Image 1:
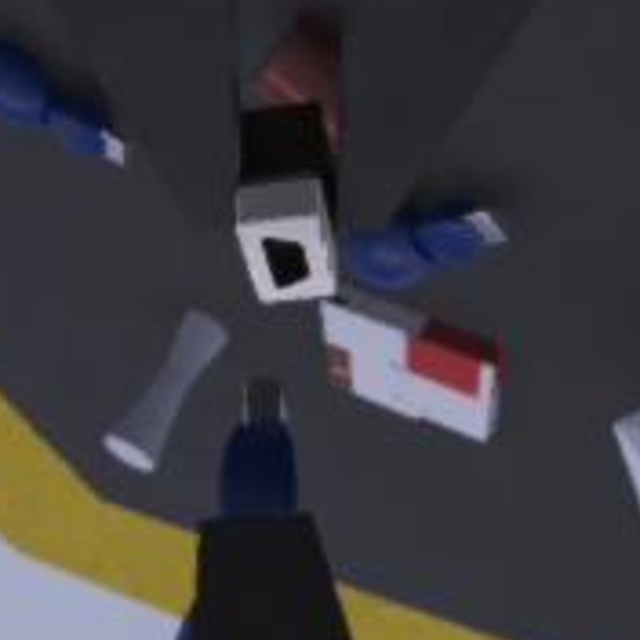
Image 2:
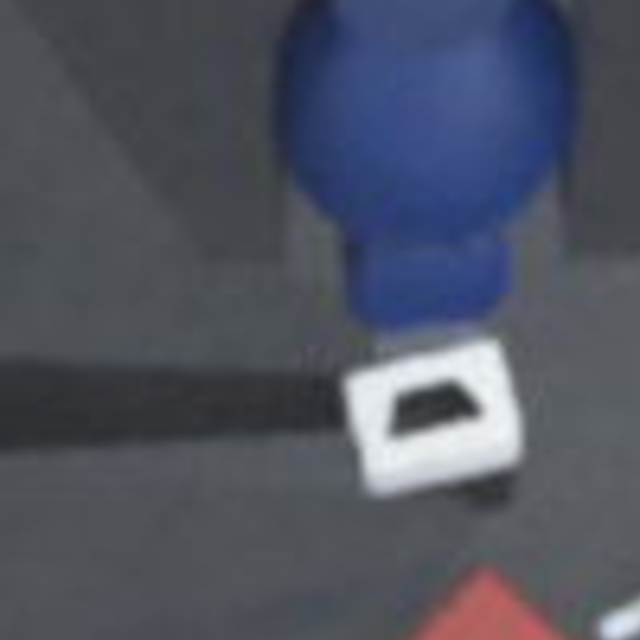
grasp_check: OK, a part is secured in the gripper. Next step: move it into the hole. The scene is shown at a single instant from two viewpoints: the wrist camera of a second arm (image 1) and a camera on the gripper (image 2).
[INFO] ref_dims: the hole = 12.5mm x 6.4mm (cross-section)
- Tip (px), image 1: x=266, y=394
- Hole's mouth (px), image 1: x=287, y=262
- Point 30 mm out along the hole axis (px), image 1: x=281, y=430
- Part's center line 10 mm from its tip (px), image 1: x=263, y=454
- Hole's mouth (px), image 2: x=432, y=406
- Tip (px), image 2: x=423, y=333
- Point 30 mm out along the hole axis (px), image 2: x=430, y=287
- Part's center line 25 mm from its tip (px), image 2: x=423, y=216
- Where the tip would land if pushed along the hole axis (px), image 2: x=425, y=425
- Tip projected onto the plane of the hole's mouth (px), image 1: x=272, y=258
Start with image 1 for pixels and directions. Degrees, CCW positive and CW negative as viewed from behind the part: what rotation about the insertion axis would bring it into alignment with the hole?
7°
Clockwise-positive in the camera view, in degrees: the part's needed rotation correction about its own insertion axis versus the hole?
-7°
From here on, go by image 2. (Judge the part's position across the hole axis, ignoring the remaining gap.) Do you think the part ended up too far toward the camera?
Yes
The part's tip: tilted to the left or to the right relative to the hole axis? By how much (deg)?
1° left
